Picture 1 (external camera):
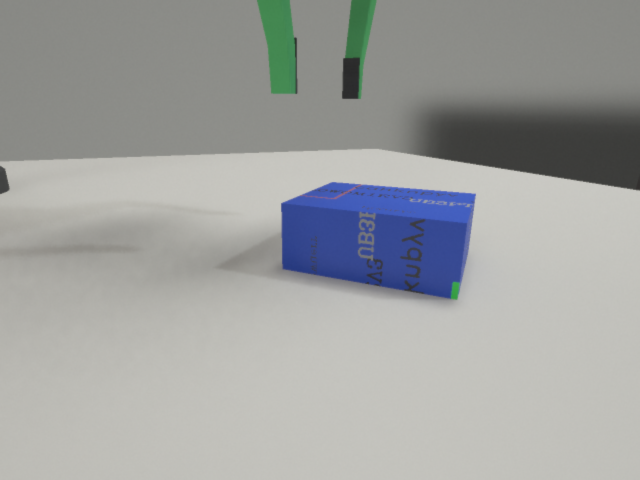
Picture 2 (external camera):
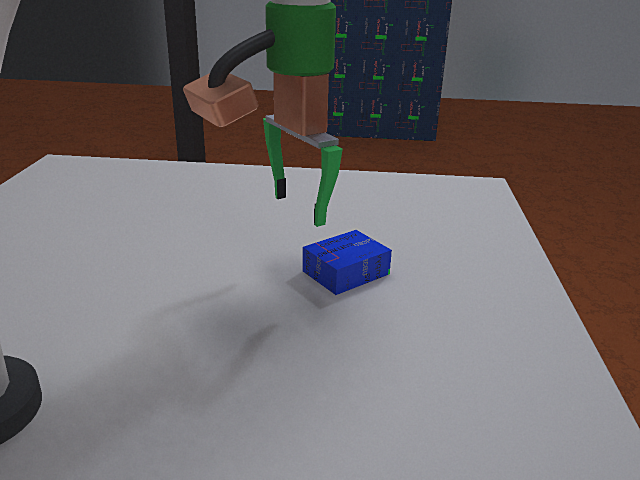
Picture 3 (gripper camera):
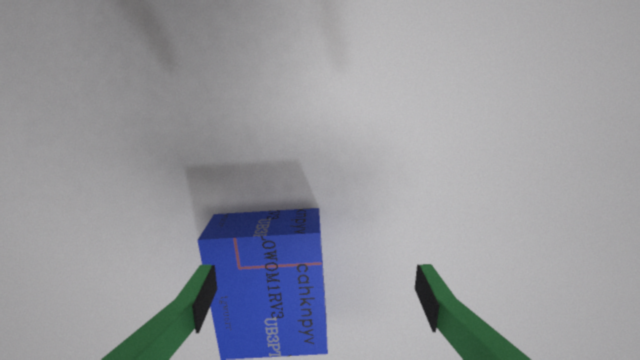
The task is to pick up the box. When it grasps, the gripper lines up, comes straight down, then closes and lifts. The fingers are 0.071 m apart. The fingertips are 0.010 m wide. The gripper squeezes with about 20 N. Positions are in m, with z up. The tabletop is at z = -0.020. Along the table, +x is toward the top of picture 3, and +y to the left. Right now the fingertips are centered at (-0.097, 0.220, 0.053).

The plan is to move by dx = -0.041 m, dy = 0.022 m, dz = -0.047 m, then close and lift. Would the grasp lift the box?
Yes

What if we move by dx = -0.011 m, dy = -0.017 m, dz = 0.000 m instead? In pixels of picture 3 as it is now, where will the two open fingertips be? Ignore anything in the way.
(266, 302) and (459, 301)

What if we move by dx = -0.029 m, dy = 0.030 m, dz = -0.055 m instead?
(191, 263) and (327, 262)
